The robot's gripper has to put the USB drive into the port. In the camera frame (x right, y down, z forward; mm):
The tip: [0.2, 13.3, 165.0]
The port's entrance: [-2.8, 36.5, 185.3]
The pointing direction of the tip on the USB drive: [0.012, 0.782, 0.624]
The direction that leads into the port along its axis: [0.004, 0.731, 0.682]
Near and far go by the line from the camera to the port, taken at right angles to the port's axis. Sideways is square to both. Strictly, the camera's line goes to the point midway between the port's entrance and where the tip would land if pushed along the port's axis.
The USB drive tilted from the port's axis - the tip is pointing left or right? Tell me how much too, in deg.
0 degrees
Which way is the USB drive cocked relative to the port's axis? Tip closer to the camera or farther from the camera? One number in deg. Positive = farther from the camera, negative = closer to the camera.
-4
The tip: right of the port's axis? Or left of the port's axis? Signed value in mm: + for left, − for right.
-3.2
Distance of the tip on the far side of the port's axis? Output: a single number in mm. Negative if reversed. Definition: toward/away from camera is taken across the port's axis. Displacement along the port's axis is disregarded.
0.9
